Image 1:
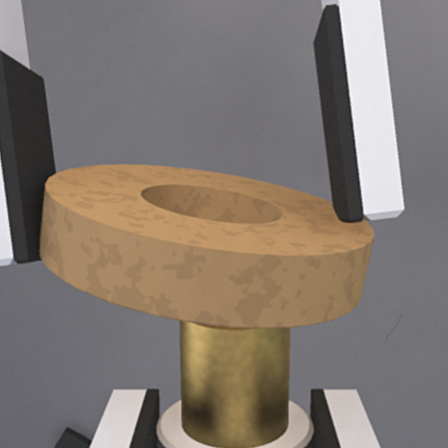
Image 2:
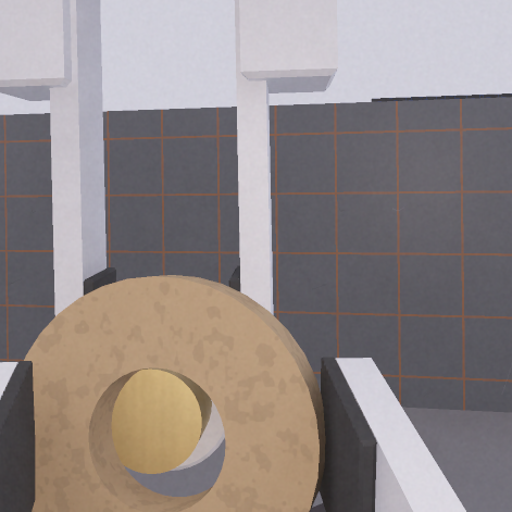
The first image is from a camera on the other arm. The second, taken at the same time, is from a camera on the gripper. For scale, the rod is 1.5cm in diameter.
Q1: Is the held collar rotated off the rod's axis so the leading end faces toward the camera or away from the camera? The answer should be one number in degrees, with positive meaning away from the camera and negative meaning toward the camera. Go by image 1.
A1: 0
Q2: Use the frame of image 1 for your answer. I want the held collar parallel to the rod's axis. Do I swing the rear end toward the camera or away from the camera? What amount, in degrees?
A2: 0°
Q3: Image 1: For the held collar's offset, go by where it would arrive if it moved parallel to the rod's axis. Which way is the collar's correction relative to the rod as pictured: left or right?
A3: Right
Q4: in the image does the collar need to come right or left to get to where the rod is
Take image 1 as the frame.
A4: right
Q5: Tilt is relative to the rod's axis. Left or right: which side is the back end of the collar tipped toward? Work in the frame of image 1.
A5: Right
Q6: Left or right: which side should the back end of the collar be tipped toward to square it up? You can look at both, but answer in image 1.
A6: Left
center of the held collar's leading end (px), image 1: (202, 265)
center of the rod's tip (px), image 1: (235, 309)
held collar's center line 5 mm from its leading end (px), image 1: (208, 229)
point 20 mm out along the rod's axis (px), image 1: (235, 162)
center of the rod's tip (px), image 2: (150, 421)
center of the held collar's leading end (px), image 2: (174, 428)
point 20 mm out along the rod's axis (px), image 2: (125, 449)
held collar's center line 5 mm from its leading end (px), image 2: (163, 435)
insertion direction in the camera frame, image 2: [0.11, 0.08, 0.99]
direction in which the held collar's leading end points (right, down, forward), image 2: [0.27, 0.07, 0.96]
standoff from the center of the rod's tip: 6.1 mm
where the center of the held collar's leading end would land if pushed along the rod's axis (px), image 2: (179, 420)
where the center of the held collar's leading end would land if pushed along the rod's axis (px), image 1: (202, 309)
